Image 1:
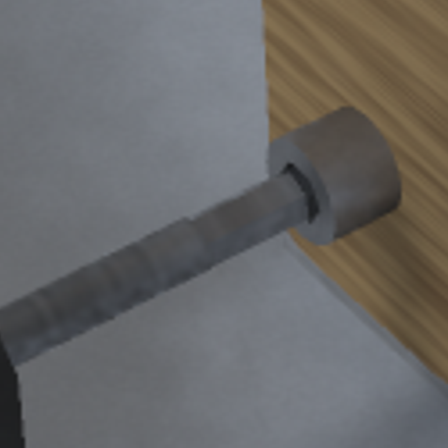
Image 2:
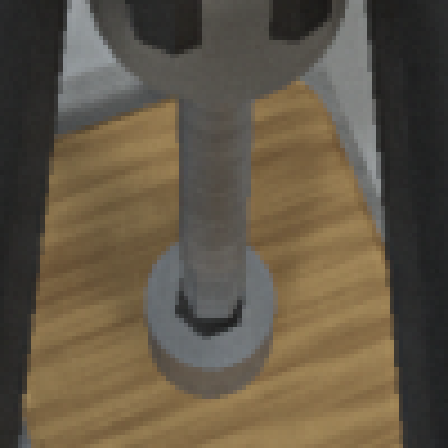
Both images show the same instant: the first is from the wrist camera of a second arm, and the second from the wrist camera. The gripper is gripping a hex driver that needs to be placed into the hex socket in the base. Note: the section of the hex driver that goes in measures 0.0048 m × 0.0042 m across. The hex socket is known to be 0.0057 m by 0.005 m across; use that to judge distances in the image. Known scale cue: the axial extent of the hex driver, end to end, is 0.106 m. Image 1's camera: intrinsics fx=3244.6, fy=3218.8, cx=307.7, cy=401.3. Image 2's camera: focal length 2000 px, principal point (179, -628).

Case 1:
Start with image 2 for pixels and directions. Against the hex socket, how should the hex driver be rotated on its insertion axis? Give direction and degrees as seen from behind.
Anticlockwise 21.2°
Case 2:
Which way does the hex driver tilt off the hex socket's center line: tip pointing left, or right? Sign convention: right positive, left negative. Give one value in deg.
0.0
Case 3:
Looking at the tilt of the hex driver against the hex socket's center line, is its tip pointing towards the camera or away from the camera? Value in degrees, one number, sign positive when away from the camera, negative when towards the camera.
0.0
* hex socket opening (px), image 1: (300, 192)
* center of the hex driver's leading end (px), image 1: (295, 194)
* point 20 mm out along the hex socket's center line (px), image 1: (95, 293)
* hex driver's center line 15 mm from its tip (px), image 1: (144, 269)
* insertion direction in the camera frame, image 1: [0.81, -0.43, 0.39]
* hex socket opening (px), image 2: (210, 299)
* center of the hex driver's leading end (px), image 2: (213, 290)
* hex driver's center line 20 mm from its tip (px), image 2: (214, 186)
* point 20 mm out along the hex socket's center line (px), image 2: (211, 196)
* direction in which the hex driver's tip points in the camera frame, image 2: [0.01, 0.69, 0.73]
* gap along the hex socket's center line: 0 mm
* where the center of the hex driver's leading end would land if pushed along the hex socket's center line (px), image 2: (213, 291)
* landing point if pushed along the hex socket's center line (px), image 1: (297, 194)
